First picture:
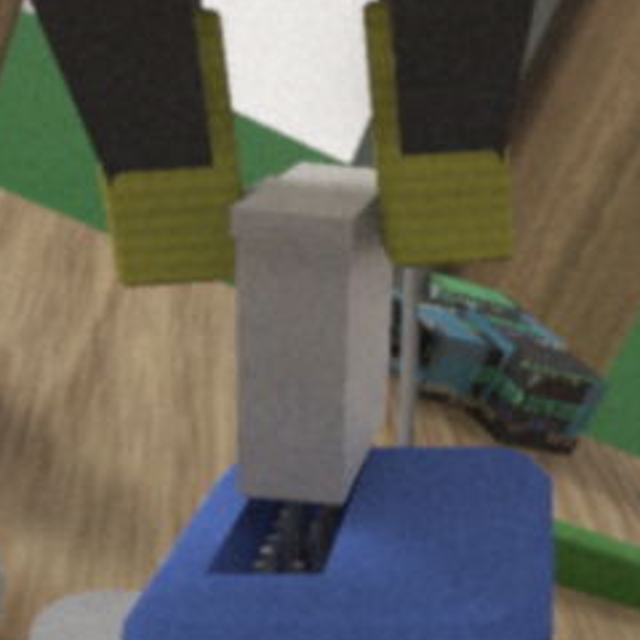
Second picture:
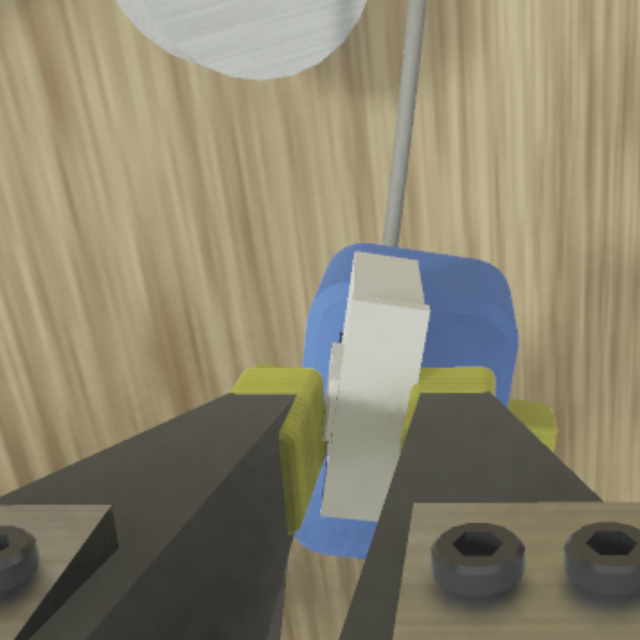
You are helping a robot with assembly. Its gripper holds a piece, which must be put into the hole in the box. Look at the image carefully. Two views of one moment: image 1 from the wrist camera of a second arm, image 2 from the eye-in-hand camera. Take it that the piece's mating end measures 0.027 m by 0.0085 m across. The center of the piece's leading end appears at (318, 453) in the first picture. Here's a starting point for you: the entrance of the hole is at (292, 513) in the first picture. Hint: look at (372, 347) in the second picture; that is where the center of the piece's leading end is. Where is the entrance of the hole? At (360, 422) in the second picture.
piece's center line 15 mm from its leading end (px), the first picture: (322, 281)
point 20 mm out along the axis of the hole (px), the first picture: (273, 262)
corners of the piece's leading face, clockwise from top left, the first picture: (299, 408), (386, 416), (342, 507), (237, 497)
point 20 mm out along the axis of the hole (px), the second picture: (346, 490)
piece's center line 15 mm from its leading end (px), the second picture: (372, 391)
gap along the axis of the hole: 1 mm
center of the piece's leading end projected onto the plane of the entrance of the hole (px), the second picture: (372, 343)
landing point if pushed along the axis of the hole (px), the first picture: (319, 466)
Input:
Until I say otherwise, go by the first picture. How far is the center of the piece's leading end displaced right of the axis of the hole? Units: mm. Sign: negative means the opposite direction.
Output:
3
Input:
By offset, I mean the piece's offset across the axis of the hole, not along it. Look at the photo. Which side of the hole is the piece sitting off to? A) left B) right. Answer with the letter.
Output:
B
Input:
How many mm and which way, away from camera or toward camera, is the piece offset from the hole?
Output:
12 mm away from the camera.
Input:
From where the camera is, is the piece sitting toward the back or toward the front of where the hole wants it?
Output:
back
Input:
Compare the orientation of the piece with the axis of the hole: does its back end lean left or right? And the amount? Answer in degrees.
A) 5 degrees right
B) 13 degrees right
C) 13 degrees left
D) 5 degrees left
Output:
A
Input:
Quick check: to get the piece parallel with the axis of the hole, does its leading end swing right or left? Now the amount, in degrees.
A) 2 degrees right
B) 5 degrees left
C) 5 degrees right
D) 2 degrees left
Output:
C
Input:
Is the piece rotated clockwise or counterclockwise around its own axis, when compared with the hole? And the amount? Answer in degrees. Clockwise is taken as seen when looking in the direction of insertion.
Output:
2 degrees clockwise
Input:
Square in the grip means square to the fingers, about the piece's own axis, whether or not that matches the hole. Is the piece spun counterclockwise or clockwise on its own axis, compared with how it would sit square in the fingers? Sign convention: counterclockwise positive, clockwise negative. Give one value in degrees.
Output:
-11
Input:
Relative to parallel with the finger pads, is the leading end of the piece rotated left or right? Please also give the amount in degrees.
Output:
7 degrees left
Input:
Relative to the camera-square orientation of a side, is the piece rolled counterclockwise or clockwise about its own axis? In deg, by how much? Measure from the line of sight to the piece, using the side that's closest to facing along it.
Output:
9 degrees clockwise
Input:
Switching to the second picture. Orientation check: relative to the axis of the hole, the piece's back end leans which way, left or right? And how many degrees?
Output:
5 degrees right
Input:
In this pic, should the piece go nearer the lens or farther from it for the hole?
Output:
Farther
